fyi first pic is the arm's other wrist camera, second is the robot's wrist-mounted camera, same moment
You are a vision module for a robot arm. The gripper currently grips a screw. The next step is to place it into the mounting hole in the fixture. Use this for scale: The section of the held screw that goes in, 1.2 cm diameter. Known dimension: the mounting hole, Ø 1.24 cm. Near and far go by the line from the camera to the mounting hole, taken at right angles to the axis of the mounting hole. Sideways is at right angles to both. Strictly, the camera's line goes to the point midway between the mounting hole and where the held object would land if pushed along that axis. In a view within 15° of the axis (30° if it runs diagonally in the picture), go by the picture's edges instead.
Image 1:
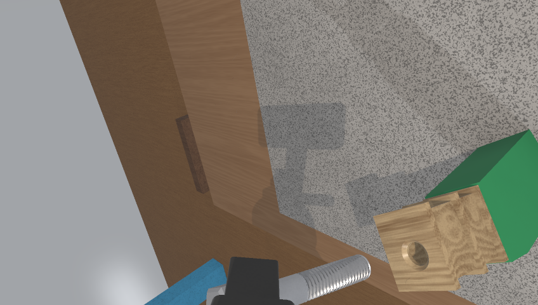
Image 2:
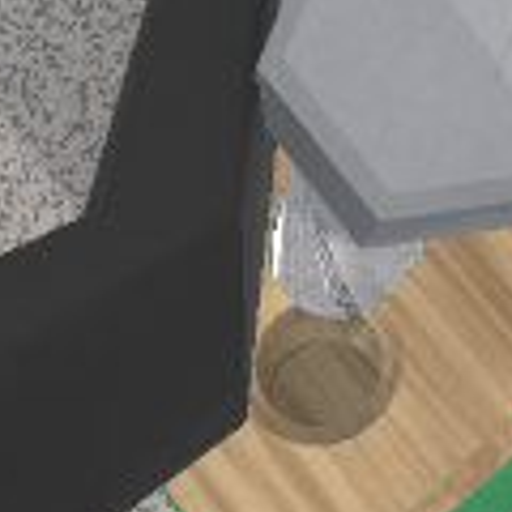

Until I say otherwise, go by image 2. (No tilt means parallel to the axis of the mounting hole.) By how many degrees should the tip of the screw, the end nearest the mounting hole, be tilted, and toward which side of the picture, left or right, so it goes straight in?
6° to the right
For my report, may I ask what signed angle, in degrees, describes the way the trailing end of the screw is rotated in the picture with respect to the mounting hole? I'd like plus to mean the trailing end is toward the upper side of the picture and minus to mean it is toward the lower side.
-2°
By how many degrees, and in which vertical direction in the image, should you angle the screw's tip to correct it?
2° down
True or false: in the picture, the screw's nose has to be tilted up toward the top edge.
False
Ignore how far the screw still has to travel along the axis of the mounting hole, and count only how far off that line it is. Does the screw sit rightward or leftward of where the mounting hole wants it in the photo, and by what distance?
Rightward, 2.7 mm
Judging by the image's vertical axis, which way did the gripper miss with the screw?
Up
